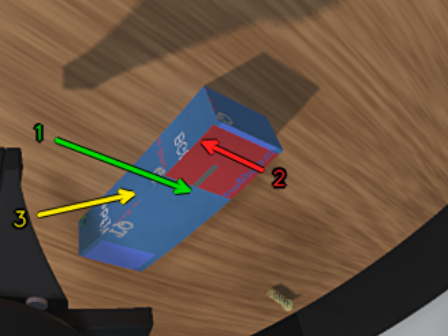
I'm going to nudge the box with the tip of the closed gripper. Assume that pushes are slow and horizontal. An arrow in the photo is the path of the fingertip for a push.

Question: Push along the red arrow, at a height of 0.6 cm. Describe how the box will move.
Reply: It slides, and turns counterclockwise by about 30° (seen from above).
